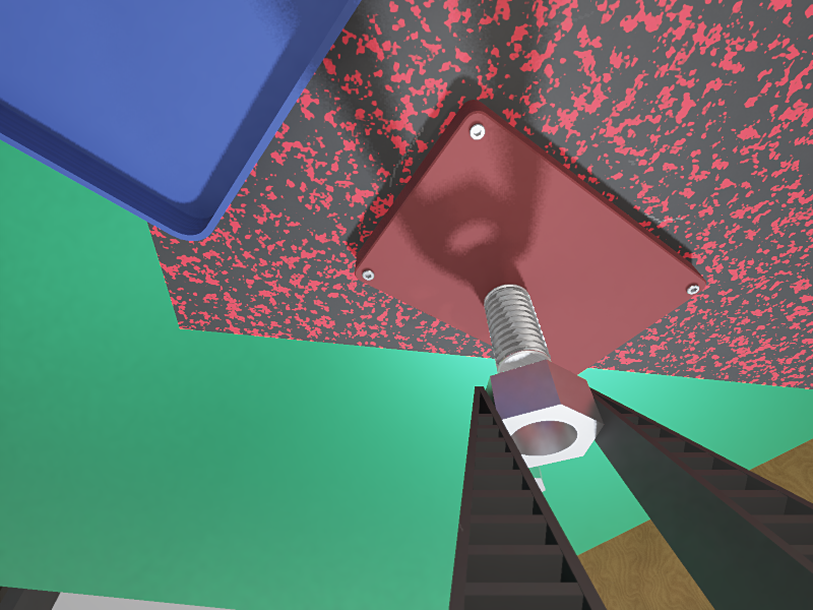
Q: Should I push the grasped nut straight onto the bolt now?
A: Yes. It's lined up and straight, so slide it straight on.

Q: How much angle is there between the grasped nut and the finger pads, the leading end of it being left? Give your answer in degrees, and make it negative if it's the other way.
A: 0

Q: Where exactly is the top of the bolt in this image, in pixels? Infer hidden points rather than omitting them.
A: [524, 369]

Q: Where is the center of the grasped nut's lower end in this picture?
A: [530, 394]

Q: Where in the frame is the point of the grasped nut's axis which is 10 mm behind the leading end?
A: [537, 419]

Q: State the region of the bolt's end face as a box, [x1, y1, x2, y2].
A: [499, 352, 550, 385]

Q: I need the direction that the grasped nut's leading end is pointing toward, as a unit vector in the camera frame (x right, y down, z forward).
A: [0.00, -0.67, 0.74]

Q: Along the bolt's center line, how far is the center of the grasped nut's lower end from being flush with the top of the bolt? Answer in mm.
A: 11 mm

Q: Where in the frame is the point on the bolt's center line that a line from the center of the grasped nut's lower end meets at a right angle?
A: [531, 394]

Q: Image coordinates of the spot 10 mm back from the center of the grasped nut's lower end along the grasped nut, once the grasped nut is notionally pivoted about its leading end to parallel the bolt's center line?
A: [537, 419]

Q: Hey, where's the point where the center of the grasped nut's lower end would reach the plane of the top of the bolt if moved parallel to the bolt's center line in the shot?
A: [524, 369]
